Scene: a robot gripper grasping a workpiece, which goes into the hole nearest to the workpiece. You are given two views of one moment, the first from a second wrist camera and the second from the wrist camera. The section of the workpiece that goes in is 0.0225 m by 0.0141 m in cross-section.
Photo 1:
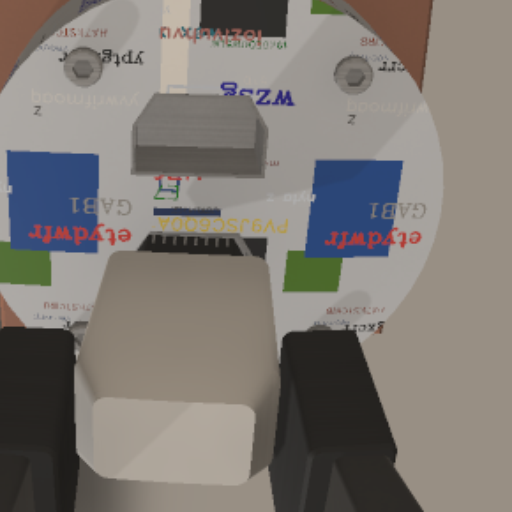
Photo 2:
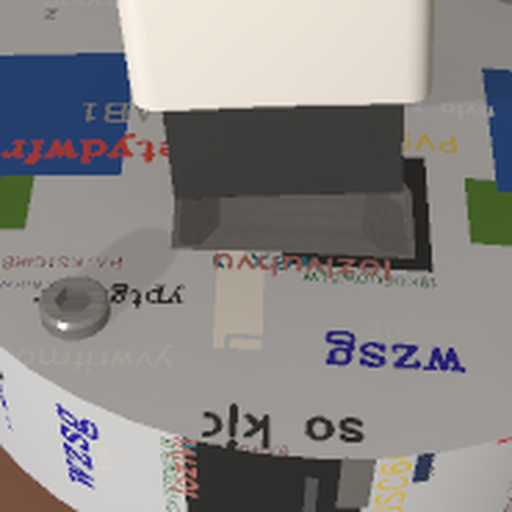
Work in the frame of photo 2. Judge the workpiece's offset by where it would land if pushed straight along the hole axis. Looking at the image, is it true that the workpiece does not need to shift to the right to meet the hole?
No
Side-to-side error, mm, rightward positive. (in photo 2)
-0.8 mm
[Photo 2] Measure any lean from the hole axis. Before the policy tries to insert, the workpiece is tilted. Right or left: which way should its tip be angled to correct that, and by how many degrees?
Left, 4.5 degrees
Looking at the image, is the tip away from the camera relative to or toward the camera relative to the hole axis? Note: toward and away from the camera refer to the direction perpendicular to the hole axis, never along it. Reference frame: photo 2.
Away
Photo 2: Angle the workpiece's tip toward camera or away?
away
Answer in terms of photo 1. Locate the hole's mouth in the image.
(192, 268)
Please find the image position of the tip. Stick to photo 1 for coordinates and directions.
(189, 270)
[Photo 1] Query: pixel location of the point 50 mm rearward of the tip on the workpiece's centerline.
(174, 426)
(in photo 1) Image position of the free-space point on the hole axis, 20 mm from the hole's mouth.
(196, 328)
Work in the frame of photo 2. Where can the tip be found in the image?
(287, 154)
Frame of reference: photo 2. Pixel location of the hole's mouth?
(294, 196)
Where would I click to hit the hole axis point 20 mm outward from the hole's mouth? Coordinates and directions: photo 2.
(301, 48)
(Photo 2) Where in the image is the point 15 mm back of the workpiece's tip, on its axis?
(280, 32)
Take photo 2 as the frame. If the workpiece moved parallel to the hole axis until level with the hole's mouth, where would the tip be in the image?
(286, 182)
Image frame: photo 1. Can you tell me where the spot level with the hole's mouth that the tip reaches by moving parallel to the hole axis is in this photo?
(189, 259)
